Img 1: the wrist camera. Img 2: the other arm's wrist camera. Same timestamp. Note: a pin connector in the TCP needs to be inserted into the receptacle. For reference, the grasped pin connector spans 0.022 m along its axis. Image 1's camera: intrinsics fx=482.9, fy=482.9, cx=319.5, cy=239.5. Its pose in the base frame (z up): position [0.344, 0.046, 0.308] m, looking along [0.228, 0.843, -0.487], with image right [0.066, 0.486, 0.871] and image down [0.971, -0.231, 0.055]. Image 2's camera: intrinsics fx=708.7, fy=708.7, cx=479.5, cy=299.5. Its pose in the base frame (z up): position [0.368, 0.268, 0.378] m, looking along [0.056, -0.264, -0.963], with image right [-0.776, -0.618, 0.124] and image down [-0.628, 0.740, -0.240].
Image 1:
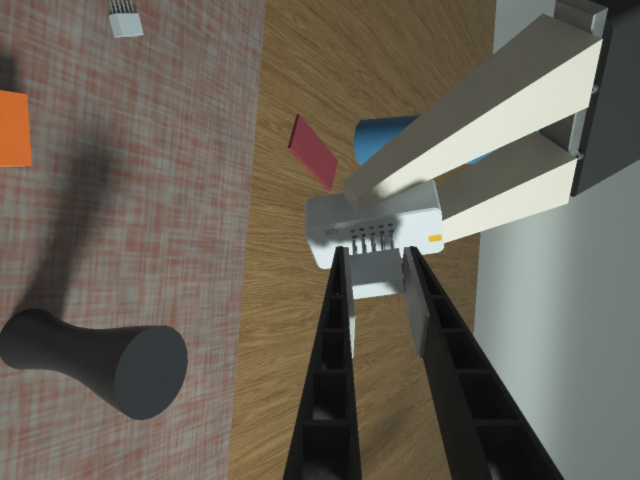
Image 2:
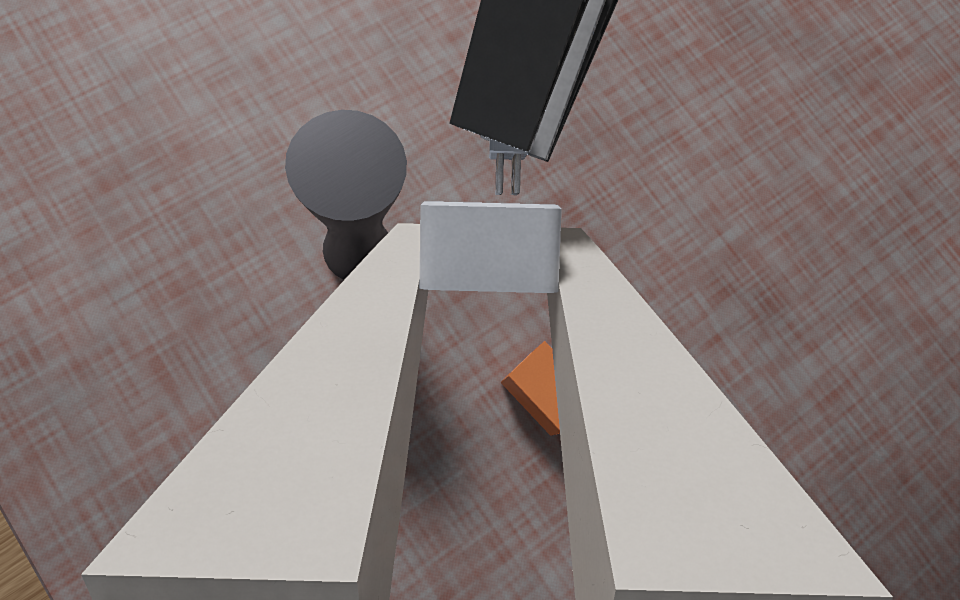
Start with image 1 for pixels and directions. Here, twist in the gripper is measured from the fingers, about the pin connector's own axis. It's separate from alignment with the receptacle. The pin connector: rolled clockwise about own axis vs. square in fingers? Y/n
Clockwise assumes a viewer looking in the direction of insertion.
no

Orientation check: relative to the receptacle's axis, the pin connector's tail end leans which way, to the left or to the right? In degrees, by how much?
0°

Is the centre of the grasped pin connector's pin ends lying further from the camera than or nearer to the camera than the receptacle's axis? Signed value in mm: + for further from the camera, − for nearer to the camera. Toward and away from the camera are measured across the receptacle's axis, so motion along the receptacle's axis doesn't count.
2.7

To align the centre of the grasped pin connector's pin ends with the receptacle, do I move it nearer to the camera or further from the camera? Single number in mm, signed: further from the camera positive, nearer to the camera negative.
-2.7
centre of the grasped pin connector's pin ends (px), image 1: (373, 241)
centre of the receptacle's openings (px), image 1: (372, 231)
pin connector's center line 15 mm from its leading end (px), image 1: (376, 273)
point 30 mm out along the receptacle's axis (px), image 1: (378, 299)
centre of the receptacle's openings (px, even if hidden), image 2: (519, 205)
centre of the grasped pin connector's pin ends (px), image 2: (507, 194)
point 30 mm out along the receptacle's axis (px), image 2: (523, 61)
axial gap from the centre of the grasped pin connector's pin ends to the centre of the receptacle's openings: 2.4 mm
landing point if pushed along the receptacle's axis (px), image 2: (506, 205)
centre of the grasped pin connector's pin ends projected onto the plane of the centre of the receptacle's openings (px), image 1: (372, 236)
